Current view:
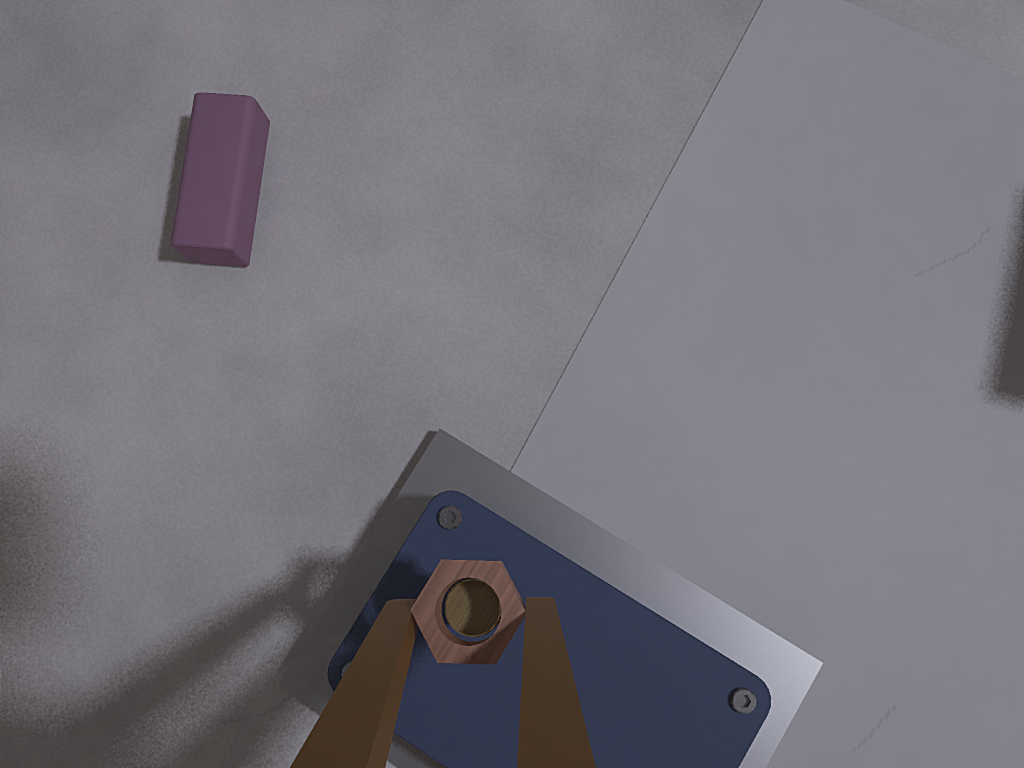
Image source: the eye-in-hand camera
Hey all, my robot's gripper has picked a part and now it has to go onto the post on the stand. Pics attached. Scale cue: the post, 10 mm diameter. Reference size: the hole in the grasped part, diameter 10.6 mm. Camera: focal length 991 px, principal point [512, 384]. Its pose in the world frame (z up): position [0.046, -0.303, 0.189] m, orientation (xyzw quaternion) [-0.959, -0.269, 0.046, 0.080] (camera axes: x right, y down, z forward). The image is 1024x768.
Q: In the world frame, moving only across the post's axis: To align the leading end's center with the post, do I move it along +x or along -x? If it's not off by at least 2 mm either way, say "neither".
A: neither
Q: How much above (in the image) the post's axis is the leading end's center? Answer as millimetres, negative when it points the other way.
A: -0.1
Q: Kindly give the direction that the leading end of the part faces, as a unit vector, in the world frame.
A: [0.00, 0.00, -1.00]
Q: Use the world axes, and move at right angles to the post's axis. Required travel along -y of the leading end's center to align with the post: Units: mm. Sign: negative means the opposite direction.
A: 0.0
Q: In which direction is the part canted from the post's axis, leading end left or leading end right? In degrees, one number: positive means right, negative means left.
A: 0
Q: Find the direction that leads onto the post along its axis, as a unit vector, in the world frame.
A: [0.00, 0.00, -1.00]
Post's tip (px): [472, 607]
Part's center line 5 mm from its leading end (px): [470, 610]
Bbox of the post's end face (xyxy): [444, 579, 501, 636]
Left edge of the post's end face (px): [444, 607]
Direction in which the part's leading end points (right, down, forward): [0.05, 0.18, 0.98]
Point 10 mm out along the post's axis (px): [467, 610]
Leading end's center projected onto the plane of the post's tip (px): [473, 608]
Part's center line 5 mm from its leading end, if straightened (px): [470, 610]
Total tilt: 0 deg
